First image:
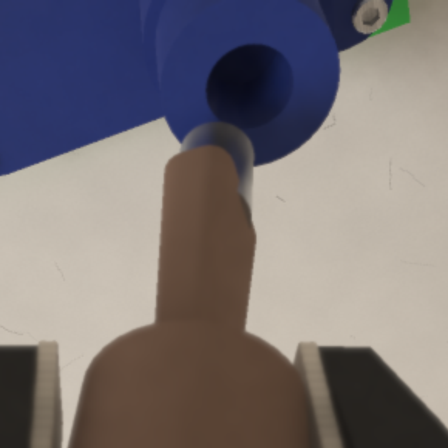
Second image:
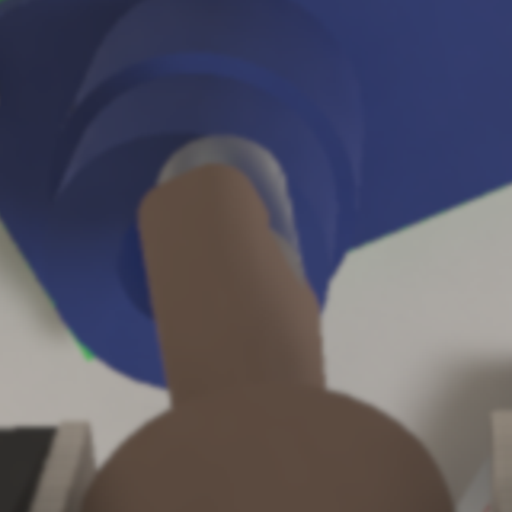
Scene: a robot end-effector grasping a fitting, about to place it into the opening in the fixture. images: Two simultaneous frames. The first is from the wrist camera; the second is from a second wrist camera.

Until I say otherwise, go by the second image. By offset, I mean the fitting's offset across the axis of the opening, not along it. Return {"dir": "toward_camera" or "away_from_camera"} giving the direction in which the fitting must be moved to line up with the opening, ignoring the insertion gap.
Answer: {"dir": "away_from_camera"}
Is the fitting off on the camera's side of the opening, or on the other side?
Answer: the camera's side
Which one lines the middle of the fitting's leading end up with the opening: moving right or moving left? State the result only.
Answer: Left
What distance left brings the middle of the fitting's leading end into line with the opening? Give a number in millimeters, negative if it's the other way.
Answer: 1.5
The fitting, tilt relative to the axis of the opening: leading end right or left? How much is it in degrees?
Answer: Left, 8°
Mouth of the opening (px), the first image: [249, 88]
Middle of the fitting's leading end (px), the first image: [216, 155]
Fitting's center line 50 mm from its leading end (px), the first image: [194, 391]
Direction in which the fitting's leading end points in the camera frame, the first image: [0.10, -0.74, 0.67]
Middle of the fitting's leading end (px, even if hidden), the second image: [221, 193]
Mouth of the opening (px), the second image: [186, 268]
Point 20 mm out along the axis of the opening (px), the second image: [160, 375]
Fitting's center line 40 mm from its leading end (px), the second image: [253, 441]
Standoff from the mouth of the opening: 3.6 mm
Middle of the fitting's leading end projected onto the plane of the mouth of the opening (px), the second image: [225, 177]
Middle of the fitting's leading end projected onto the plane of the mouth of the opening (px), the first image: [214, 142]
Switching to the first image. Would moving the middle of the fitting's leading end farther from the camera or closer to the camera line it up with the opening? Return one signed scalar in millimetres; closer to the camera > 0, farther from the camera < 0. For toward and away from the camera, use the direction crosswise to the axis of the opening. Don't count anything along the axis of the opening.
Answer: 7.1
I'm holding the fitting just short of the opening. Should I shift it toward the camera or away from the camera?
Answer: I should shift it toward the camera.
